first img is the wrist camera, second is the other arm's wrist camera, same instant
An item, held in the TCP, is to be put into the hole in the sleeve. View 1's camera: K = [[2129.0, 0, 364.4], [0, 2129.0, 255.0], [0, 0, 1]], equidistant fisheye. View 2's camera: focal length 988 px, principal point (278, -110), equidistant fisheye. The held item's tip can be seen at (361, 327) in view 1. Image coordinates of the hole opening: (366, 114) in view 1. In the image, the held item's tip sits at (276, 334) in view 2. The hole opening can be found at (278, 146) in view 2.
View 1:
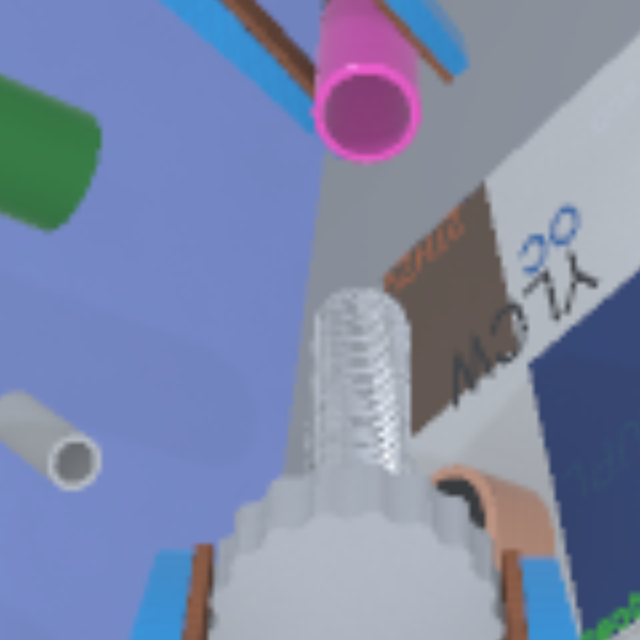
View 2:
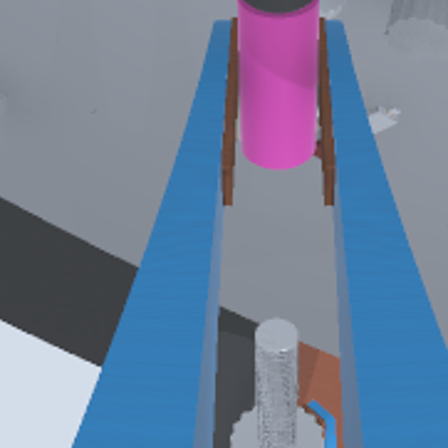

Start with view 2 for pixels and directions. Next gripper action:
It's lined up and straight, so guide it straight in.
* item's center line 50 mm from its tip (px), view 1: (356, 609)
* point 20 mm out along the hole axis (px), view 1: (365, 177)
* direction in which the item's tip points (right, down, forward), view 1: [0.01, -0.43, 0.90]
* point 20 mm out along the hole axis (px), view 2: (278, 221)
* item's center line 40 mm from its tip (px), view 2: (277, 427)
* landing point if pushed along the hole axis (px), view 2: (276, 144)
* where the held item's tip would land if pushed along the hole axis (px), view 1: (366, 118)
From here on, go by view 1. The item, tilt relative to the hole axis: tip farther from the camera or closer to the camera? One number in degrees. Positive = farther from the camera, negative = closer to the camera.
0
